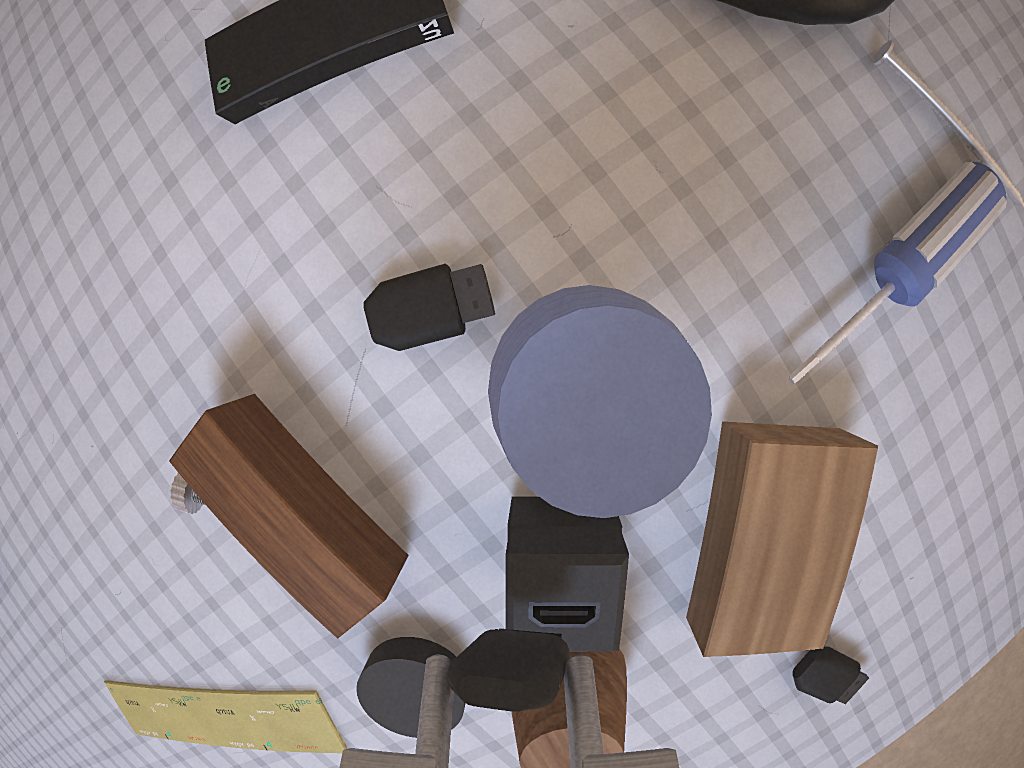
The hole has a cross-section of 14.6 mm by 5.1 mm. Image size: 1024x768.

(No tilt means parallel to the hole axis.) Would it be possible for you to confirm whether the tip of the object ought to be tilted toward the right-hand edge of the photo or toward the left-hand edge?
It ought to be tilted toward the left-hand edge.
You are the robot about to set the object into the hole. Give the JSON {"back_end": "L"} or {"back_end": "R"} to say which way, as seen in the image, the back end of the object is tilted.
{"back_end": "L"}
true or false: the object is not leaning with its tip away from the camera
false
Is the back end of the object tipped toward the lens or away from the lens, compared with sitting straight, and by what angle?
Toward the lens, 20°
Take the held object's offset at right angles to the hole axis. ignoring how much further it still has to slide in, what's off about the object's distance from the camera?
it's too far
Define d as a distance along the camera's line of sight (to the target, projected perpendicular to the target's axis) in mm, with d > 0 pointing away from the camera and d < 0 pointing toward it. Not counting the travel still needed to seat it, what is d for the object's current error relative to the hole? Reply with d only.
1
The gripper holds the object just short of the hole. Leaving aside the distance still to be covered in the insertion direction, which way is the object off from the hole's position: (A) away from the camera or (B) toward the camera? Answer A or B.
A
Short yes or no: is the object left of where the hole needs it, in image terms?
Yes
